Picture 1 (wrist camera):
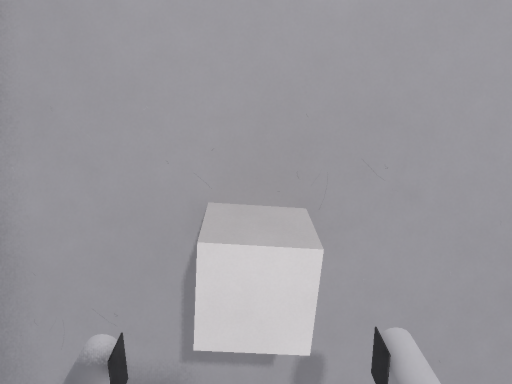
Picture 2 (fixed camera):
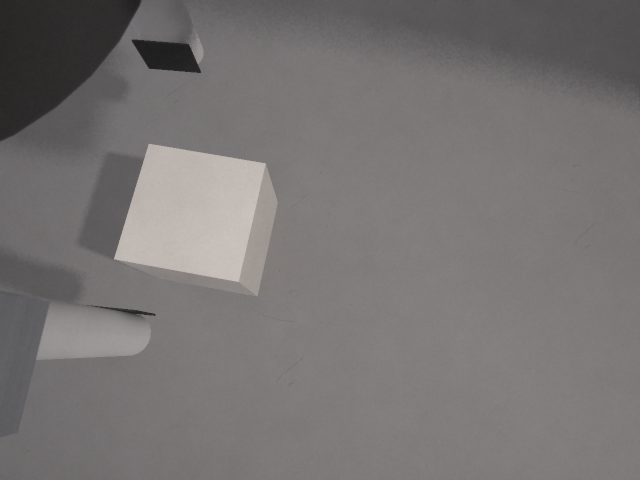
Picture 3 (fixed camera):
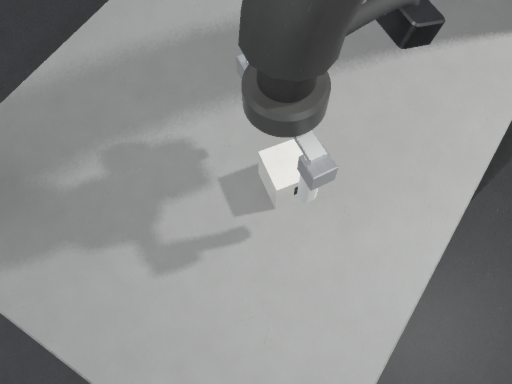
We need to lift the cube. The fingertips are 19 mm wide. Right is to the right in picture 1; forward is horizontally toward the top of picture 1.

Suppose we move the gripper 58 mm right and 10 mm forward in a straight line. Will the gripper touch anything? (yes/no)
no
